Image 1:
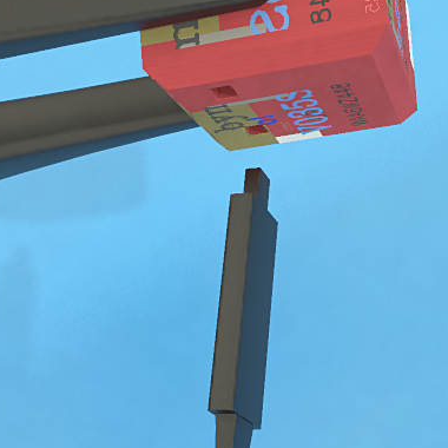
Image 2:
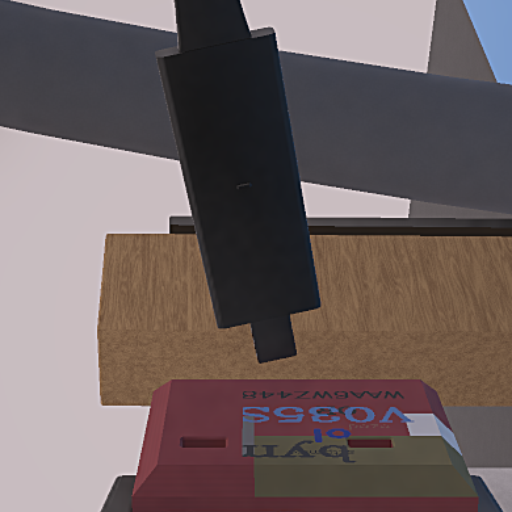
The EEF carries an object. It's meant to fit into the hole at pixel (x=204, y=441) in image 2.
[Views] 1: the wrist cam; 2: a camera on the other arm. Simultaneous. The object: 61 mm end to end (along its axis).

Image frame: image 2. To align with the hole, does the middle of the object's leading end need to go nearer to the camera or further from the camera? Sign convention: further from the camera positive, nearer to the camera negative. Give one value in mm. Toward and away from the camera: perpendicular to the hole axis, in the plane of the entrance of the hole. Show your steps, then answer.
Image 2: tip at [276, 355], hole at [204, 441]
Image 1: tip at [258, 174], hole at [223, 93]
Let g be the gap along the axis, d the offset away from image 2's camera, and s the offset to the right in image 2
s ≈ 7.0 mm
In image 2 it looks 8.1 mm out along the axis: 0.92 g + 0.38 d - 0.01 s = 8.1
In image 1 it looks 3.4 mm across the axis (right is positive): 0.97 d + 0.24 s = 3.4
Solving: g = 8.1 mm, d = 1.8 mm
=> -1.8
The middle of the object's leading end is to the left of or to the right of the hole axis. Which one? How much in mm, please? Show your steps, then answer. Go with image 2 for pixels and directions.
Tip at [276, 355], hole at [204, 441]
Gap along the axis ≈ 8.2 mm
Pushed straight in, it lands at [276, 435]
Its miss has a component of 72.3 px to the right
Scale that way ≈ 10.34 px/mm
Offset = 72.3 / 10.34 = 7.0 mm
=> 7.0 mm right
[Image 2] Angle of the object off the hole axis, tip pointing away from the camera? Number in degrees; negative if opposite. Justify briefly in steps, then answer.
If it were straight, the object would be seen about 71° from end-on
It's seen about 64° from end-on
Its rear end leans 71 - 64 = 7° nearer to the camera, so its tip points further from the camera
=> +7
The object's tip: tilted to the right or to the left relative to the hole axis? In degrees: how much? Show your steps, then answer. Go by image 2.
Tip at [276, 355]
30 mm back along its center line: [215, 46]
If it were straight, that would be at [278, 34]
The difference has a component of 63.7 px to the left
At about 11.47 px/mm, that's 63.7 / 11.47 = 5.6 mm
Its rear end leans asin(5.6 / 30) = 11° that way, so its tip points to the right
=> 11° right
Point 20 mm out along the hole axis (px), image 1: [236, 263]
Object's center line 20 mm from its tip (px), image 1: [243, 333]
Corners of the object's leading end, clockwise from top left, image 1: [245, 168], [260, 167], [270, 180], [255, 181]
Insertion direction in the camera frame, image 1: [-0.07, -0.99, 0.08]
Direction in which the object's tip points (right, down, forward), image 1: [0.10, -0.97, 0.22]
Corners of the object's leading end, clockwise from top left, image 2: [256, 355], [294, 347], [297, 355], [258, 364]
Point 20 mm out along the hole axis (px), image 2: [201, 239]
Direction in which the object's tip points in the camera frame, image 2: [0.18, 0.89, 0.41]
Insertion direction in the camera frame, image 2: [0.00, 0.95, 0.30]
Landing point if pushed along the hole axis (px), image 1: [252, 108]
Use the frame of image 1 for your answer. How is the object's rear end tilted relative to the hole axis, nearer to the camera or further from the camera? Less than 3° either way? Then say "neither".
Nearer
